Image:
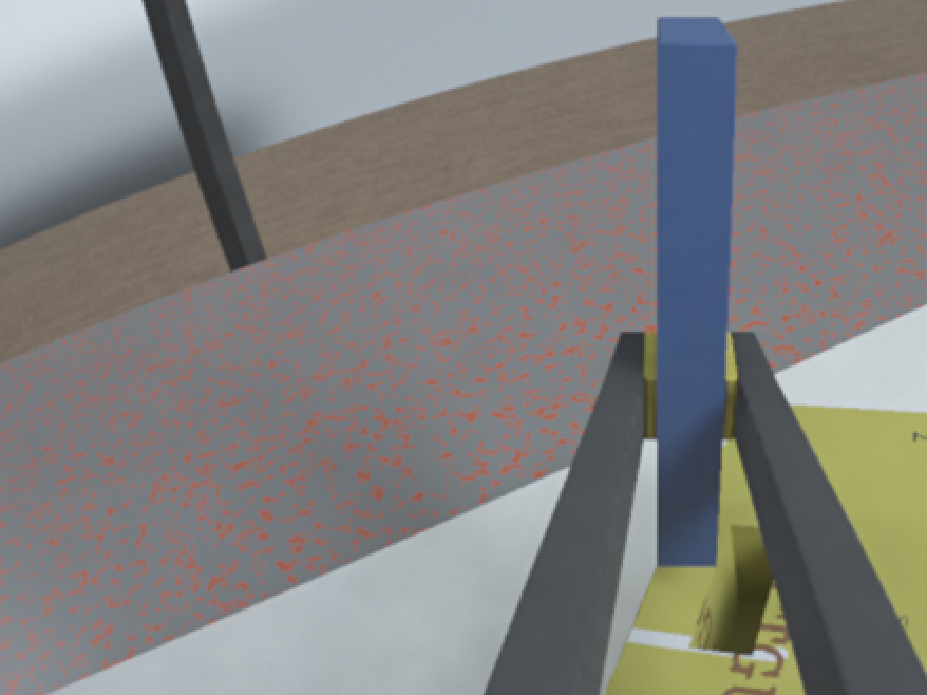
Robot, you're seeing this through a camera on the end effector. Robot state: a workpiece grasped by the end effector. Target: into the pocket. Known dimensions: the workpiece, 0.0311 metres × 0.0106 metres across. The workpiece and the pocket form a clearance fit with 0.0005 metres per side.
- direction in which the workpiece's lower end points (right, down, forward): [0.00, 0.87, 0.49]
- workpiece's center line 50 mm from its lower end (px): [689, 270]
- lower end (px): [684, 516]
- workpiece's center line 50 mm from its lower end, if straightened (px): [648, 283]
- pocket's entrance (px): [740, 585]
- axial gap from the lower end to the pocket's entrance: 8 mm
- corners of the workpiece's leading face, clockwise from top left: [659, 471], [705, 471], [713, 567], [660, 567]
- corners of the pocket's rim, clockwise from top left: [730, 524], [787, 529], [752, 656], [688, 648]

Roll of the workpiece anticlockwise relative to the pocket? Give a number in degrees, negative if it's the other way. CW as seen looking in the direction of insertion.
17
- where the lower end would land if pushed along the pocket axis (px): [689, 544]

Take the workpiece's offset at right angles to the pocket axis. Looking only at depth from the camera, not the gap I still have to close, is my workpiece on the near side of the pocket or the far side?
It's on the far side.

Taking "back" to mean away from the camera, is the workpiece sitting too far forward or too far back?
too far back

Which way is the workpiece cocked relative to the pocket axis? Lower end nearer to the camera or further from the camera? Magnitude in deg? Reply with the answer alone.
nearer, 5°

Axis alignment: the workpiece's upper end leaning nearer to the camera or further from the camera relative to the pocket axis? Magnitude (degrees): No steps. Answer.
further, 5°

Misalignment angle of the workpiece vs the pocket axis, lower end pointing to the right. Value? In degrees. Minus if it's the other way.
-8
